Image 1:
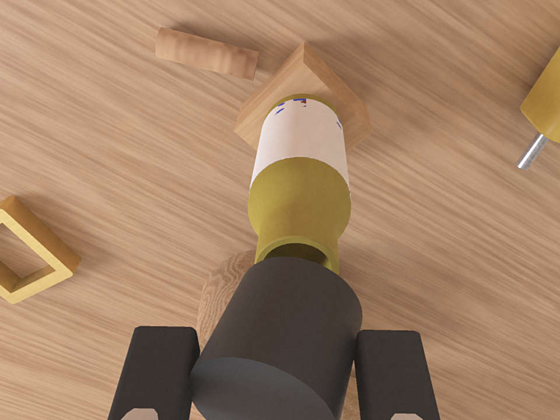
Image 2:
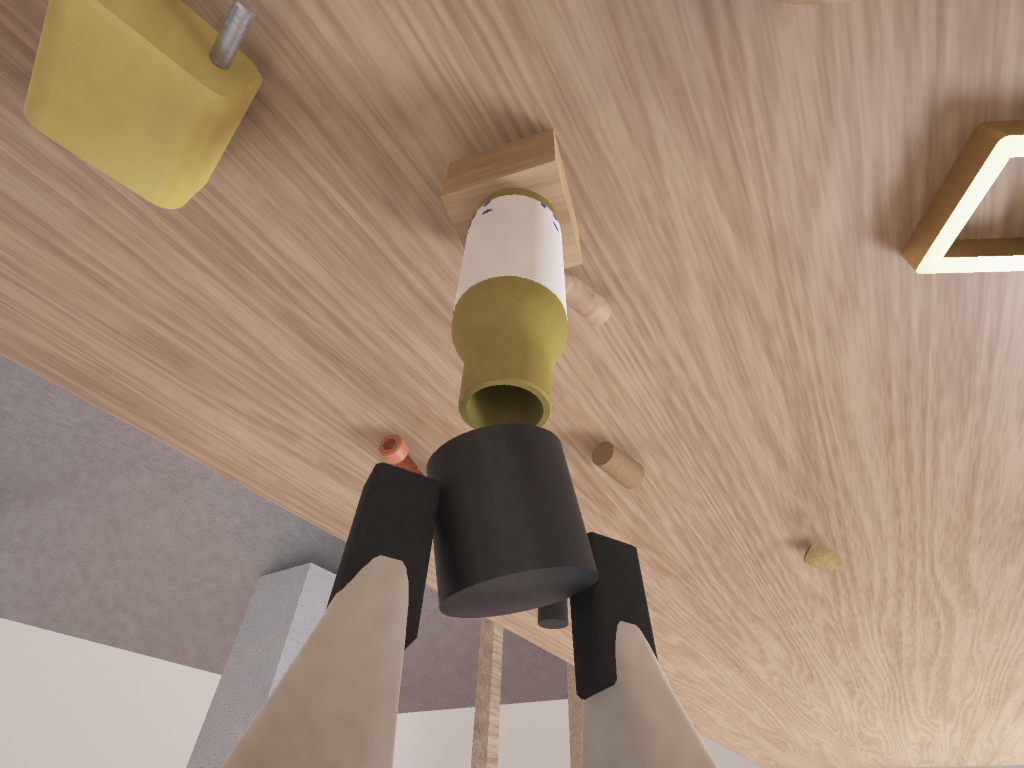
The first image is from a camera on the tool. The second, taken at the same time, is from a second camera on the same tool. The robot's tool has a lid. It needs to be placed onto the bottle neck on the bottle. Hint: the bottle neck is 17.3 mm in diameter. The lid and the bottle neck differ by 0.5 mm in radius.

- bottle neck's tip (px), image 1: (296, 270)
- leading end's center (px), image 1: (299, 305)
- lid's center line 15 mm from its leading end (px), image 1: (274, 372)
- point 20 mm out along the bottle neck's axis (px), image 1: (293, 351)
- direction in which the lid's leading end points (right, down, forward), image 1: [0.30, -0.55, 0.78]
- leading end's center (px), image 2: (495, 460)
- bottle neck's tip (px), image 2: (504, 410)
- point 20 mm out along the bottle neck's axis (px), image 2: (499, 509)
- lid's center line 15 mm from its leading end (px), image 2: (511, 547)
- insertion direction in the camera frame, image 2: [0.03, -0.73, 0.68]
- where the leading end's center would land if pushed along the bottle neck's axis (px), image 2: (498, 412)
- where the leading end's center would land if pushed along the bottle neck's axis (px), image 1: (300, 266)

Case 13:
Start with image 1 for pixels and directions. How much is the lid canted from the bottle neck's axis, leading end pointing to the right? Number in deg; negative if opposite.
14.2

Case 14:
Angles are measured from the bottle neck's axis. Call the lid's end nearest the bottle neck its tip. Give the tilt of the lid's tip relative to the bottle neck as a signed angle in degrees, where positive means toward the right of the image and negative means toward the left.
+14.2°

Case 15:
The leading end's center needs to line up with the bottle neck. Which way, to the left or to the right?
left

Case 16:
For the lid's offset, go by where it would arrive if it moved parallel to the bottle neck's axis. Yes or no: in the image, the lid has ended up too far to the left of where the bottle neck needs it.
No

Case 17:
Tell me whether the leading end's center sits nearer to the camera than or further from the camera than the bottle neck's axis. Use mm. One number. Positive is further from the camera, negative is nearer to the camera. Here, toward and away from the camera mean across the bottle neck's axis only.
-1.0

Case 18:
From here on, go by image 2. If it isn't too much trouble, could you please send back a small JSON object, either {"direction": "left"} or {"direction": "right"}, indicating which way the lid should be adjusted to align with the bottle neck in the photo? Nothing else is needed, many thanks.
{"direction": "right"}

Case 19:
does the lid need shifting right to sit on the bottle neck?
yes
